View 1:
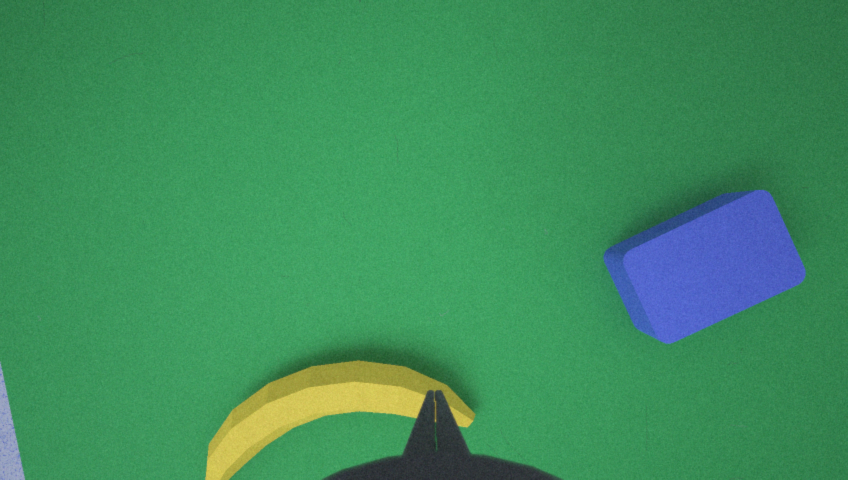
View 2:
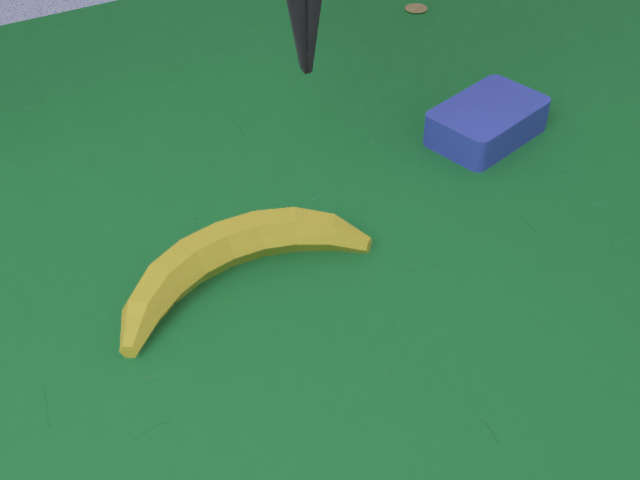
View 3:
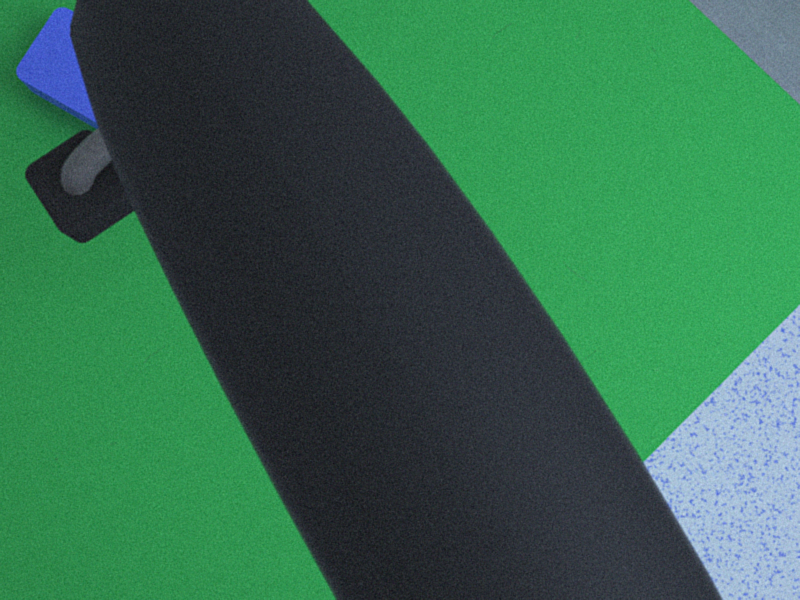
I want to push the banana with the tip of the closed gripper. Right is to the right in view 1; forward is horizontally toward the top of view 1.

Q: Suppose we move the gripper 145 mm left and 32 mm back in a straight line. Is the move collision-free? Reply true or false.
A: true
